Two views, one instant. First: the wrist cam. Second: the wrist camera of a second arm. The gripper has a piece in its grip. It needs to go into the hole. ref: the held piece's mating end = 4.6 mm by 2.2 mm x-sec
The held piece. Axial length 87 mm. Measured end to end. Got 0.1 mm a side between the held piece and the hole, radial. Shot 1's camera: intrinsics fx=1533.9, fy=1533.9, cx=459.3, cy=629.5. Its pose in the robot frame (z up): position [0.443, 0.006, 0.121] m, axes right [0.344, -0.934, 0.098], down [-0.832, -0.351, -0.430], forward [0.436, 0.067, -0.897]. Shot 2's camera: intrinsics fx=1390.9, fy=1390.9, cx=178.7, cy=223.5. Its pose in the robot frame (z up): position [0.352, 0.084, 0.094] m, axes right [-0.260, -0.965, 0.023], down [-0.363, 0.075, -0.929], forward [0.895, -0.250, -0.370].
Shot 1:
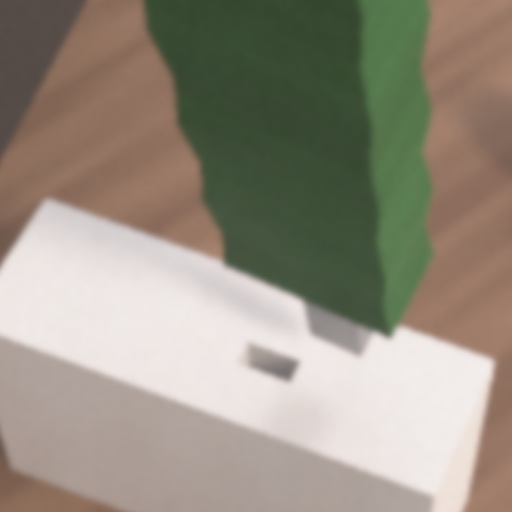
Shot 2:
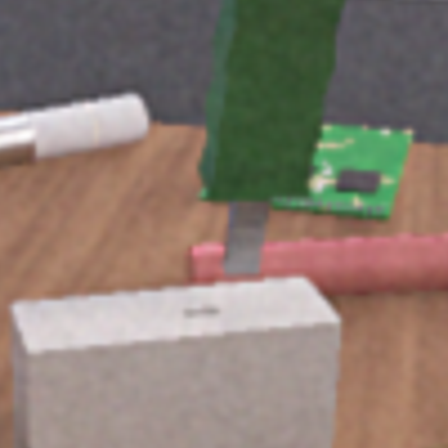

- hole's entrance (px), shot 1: (268, 362)
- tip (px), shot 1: (341, 335)
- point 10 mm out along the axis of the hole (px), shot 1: (267, 285)
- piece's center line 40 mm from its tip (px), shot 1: (293, 51)
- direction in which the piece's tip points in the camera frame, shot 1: [-0.01, 0.20, 0.98]
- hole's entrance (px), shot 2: (201, 312)
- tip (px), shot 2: (240, 270)
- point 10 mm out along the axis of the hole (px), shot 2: (203, 241)
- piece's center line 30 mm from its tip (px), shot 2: (270, 73)
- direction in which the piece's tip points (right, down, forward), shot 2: [-0.09, 0.80, 0.59]
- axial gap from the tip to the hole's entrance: 5 mm
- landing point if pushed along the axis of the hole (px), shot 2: (238, 302)
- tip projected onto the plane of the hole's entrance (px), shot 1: (340, 369)
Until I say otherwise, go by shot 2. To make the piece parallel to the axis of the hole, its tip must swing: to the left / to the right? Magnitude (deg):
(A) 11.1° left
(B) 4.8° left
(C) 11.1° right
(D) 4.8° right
D
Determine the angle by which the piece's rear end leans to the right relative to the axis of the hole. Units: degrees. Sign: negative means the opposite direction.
4.8
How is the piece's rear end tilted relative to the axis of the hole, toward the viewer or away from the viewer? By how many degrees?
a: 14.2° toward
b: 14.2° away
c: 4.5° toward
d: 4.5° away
a
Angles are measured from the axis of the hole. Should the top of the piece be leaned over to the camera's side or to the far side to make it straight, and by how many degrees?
To the far side, 14.2 degrees.
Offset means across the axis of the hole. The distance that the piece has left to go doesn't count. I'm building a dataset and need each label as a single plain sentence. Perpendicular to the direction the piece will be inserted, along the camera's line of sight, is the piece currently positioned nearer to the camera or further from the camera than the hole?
It is positioned further from the camera.
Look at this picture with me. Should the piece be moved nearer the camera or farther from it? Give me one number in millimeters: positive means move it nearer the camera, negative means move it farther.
+3 mm
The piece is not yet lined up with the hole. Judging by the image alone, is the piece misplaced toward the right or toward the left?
Toward the right
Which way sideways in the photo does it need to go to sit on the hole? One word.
left
